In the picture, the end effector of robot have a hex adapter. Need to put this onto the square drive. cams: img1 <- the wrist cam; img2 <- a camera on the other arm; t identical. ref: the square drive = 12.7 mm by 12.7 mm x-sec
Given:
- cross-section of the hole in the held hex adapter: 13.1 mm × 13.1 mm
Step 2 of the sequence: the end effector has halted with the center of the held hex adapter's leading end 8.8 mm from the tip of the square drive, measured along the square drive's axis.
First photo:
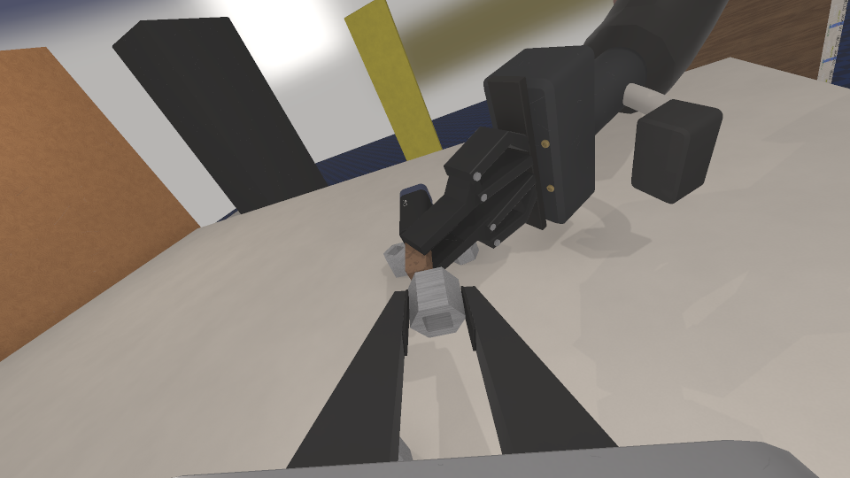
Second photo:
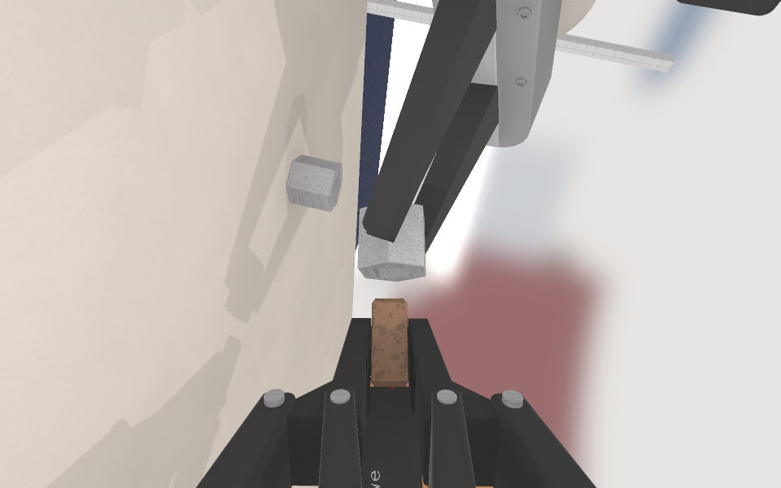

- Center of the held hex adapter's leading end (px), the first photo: [432, 284]
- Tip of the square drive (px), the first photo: [419, 276]
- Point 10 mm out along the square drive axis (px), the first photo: [420, 290]
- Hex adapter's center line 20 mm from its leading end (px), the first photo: [437, 316]
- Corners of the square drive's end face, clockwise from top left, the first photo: [406, 272], [425, 267], [431, 279], [414, 284]
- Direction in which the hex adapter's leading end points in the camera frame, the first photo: [-0.09, -0.66, 0.74]
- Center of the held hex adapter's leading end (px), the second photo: [392, 272]
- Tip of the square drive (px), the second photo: [389, 301]
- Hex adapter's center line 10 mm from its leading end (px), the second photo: [392, 247]
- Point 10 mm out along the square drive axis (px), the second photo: [389, 276]
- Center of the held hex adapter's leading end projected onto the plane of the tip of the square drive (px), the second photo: [393, 296]
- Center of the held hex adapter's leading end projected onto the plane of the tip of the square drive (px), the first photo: [431, 271]

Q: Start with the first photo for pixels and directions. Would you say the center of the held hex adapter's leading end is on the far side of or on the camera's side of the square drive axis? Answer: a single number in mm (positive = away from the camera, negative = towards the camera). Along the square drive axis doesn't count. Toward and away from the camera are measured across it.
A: -3.5

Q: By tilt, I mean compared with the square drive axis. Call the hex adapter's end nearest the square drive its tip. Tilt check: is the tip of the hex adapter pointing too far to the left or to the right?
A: left

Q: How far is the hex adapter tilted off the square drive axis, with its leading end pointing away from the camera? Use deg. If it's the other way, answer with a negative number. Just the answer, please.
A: 1

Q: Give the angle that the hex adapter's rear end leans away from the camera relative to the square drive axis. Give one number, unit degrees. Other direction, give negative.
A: -1

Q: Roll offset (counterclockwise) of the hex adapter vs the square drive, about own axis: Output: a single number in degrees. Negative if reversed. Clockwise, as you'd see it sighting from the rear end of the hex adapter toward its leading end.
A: -9

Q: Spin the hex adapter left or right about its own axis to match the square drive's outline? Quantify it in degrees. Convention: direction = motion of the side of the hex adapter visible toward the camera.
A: Left, 9°

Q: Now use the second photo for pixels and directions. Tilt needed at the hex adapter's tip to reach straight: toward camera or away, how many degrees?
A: Toward, 3°

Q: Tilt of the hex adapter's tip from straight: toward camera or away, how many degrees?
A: Away, 3°

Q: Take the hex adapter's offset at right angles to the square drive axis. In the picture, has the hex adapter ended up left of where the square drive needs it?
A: No

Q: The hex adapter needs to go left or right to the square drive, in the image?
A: Left
